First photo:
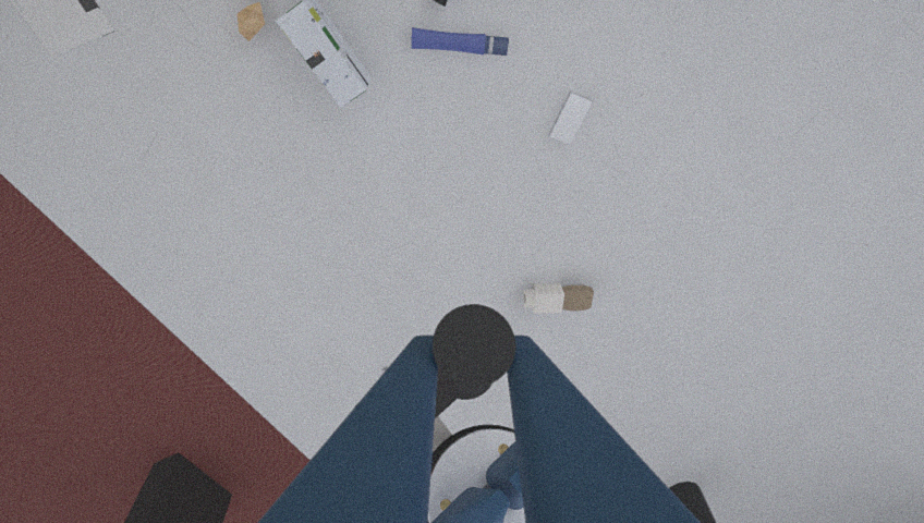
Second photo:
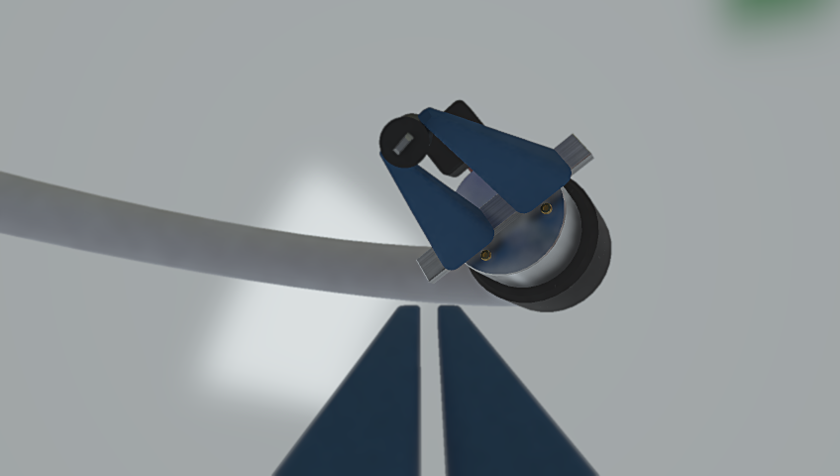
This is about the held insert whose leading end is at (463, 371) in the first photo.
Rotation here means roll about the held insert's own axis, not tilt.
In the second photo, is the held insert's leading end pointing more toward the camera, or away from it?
toward
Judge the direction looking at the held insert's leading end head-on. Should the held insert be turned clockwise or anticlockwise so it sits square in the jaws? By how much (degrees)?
clockwise, 7 degrees
